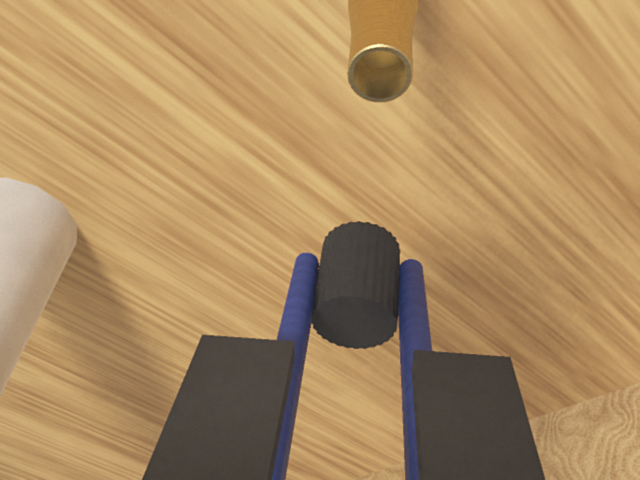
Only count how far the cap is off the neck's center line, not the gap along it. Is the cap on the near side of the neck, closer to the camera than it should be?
No

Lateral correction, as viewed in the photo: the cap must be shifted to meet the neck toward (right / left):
Right

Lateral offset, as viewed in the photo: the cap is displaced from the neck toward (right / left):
Left

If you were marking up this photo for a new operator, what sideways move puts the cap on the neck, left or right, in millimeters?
Right, 1.9 mm

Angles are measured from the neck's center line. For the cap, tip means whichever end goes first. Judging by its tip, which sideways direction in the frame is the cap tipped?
Right

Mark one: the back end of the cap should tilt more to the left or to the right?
right
